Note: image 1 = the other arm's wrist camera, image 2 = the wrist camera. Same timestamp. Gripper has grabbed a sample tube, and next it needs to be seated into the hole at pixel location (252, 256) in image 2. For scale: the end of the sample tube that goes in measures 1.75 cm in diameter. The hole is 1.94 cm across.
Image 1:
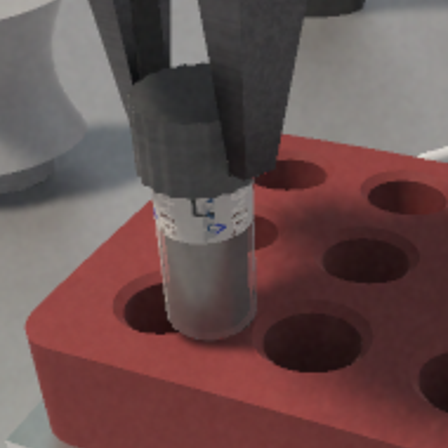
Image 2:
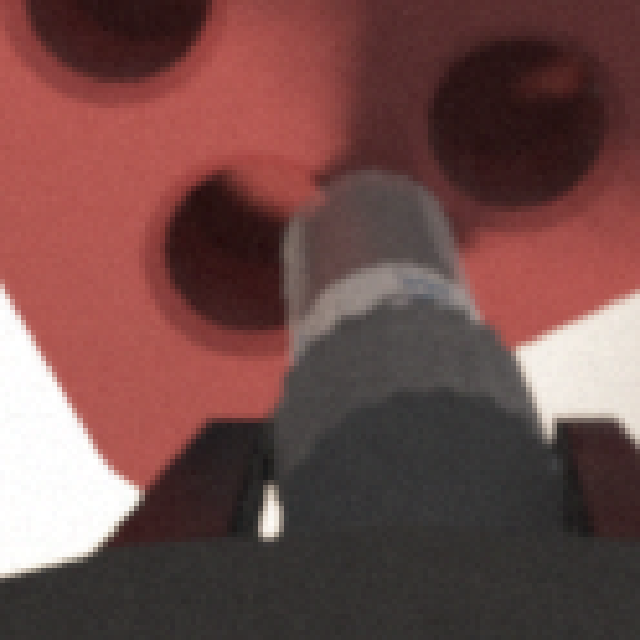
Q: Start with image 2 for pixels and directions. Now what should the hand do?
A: Tilt the sample tube's rear end 5° left and 3° to the near side, pivoting on its tip. Shift the sample tube 12 mm left and 3 mm to the far side. Then push it straight in.
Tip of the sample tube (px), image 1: (212, 312)
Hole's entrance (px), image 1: (169, 299)
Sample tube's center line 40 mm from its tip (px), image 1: (198, 135)
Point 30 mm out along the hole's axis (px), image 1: (153, 169)
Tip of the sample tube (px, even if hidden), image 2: (367, 245)
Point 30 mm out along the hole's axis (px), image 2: (225, 388)
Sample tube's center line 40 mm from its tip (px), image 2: (410, 456)
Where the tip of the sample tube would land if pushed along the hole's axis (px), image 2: (367, 237)
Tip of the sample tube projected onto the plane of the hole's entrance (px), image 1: (213, 321)
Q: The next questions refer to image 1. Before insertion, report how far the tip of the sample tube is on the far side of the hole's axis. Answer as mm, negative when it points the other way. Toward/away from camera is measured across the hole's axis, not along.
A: -9
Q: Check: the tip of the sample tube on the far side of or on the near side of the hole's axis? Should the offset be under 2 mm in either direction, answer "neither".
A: Near side
